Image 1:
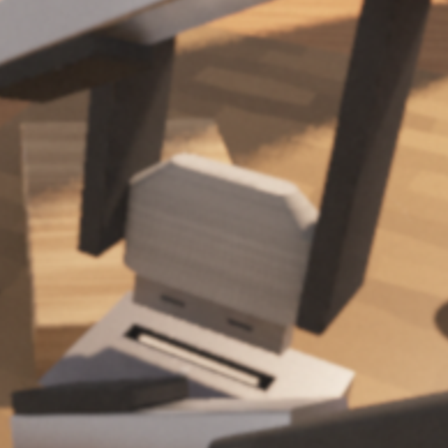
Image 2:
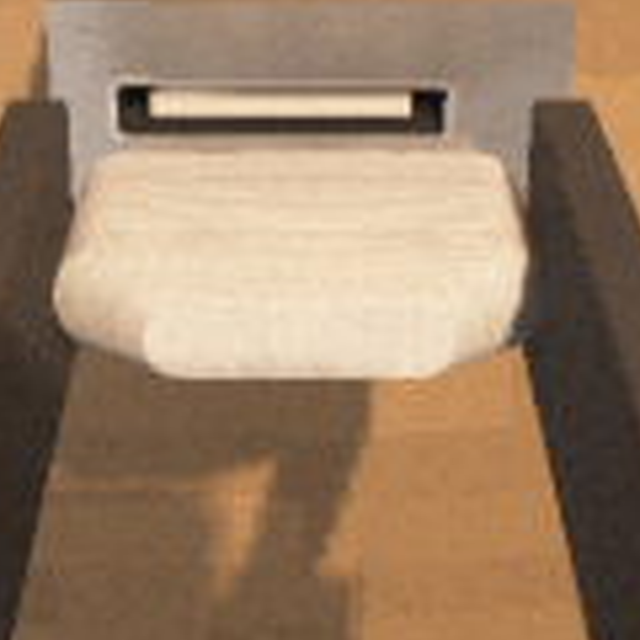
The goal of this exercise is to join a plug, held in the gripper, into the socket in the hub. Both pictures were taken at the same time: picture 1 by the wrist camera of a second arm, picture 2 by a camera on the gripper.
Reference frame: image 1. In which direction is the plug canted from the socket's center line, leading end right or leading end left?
left
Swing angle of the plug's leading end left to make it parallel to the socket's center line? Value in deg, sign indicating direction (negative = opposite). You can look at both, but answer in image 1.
-3
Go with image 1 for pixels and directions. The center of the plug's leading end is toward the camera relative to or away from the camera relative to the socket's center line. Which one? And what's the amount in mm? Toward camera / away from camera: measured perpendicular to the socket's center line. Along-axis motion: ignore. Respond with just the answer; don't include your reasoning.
0.7 mm toward
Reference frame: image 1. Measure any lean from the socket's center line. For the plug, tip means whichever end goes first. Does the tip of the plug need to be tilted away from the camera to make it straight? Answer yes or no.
yes
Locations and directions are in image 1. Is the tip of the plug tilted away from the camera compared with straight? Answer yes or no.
no
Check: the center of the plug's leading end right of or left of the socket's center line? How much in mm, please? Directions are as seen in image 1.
1.6 mm right
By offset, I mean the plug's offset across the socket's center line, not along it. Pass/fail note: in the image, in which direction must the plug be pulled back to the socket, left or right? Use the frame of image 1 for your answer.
Left
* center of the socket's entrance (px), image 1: (197, 356)
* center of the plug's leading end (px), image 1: (209, 324)
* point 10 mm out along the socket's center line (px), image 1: (201, 315)
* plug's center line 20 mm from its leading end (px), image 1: (224, 228)
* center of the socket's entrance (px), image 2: (281, 112)
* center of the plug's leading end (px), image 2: (299, 162)
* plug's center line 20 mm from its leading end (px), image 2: (299, 272)
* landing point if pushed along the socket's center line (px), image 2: (299, 112)
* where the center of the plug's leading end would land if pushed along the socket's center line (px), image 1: (205, 359)
